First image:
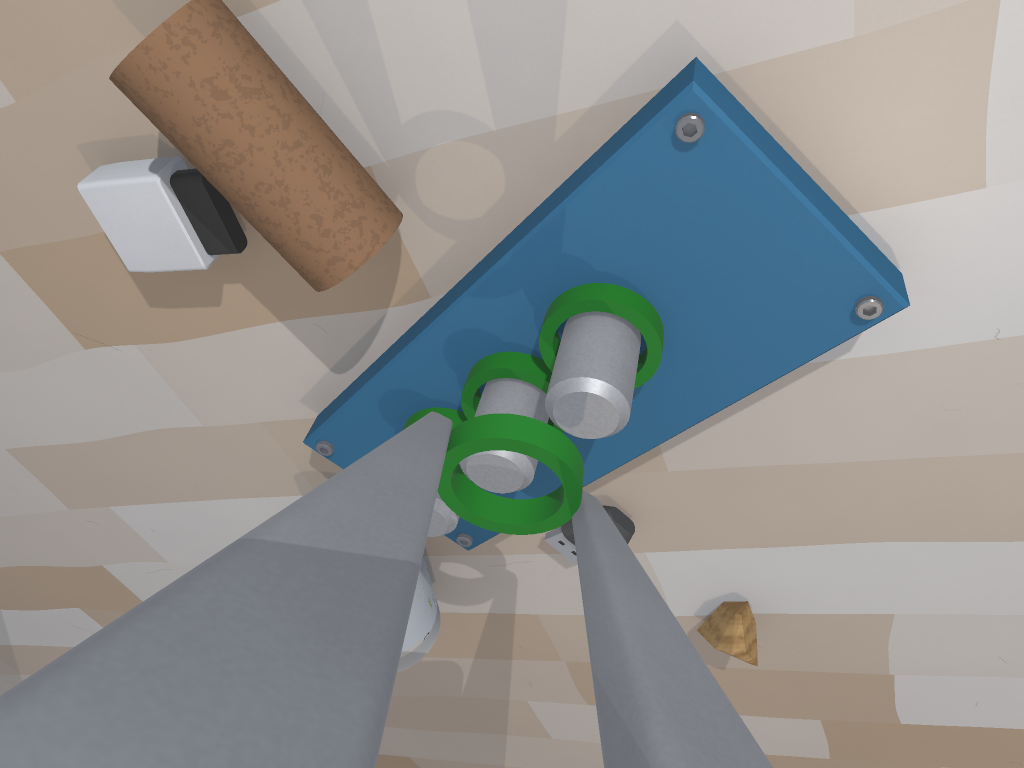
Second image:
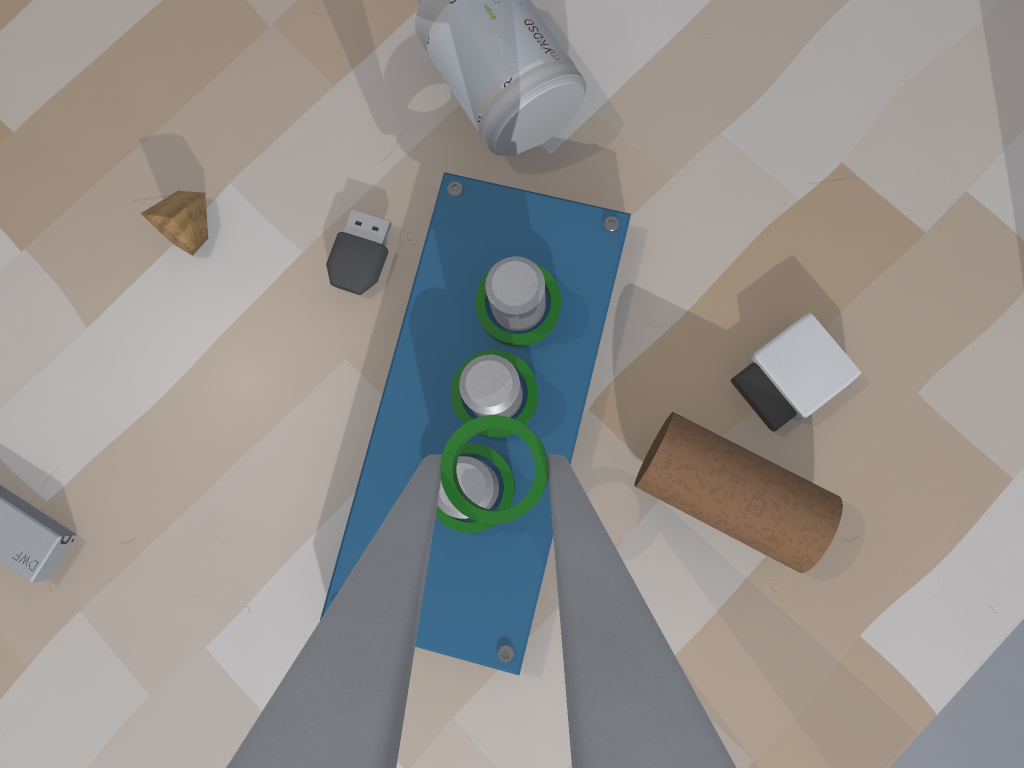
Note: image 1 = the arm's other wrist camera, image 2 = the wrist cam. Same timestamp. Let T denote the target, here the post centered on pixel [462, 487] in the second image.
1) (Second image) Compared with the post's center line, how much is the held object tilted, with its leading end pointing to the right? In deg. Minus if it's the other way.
3
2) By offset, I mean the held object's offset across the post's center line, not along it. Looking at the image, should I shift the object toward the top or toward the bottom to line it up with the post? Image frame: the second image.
Shift it toward the bottom of the image.
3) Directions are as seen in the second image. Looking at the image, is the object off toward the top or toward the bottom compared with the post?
It's off toward the top of the image.
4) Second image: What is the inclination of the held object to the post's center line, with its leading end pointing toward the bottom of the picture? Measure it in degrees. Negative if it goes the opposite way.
-2
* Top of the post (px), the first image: x=585, y=416
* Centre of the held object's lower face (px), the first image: x=512, y=463
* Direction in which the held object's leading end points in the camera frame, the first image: [0.15, -0.67, 0.73]
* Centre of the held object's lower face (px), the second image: x=496, y=468
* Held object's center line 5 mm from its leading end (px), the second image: x=494, y=469
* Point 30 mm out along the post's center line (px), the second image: x=447, y=486
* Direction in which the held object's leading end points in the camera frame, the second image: [0.10, 0.10, 0.99]
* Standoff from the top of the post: 15.7 mm
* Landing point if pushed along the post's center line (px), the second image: x=500, y=470
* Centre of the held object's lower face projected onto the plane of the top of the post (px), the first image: x=529, y=405
